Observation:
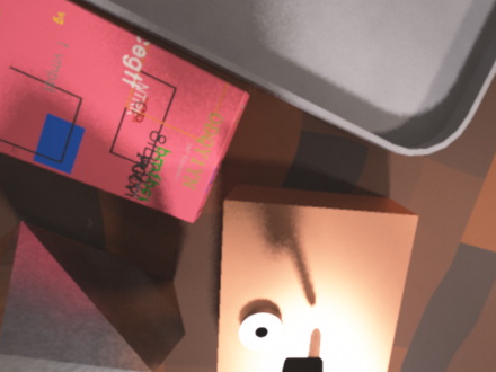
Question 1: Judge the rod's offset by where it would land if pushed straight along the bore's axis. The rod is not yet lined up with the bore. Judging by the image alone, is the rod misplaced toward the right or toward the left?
Toward the right

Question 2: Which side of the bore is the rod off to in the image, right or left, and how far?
Right, 20.5 mm

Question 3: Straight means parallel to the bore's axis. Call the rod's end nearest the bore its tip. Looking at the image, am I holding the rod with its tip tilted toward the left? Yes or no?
No
